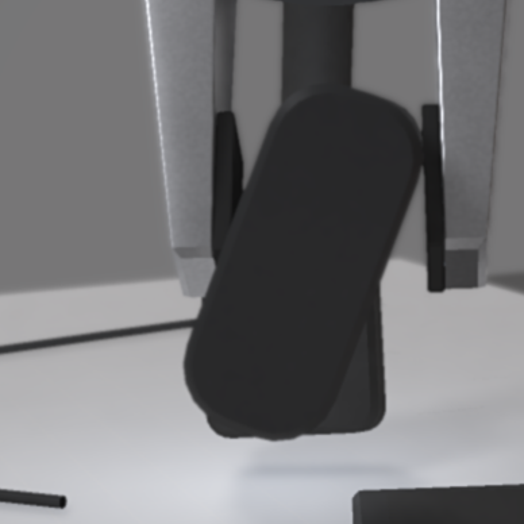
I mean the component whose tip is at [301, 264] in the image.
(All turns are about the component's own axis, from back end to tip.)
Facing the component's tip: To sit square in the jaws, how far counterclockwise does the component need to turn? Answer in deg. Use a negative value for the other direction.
23
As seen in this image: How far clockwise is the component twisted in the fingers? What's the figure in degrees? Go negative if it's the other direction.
23
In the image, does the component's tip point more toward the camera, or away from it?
toward
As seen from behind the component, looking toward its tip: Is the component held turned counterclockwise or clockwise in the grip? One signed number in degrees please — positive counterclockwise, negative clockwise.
23
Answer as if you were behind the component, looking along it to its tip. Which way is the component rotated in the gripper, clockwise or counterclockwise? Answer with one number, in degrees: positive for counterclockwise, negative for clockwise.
23
